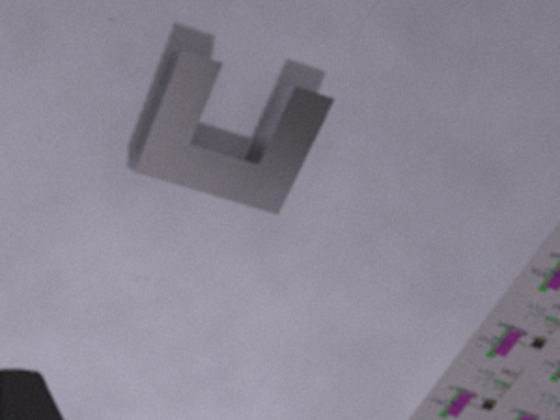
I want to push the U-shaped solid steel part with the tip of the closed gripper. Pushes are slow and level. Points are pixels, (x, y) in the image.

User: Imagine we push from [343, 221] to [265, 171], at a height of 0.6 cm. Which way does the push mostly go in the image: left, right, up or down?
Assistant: left

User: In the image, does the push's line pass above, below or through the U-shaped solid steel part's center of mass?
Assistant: Through it

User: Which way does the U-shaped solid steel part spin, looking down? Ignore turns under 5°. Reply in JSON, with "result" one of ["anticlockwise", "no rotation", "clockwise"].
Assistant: {"result": "no rotation"}
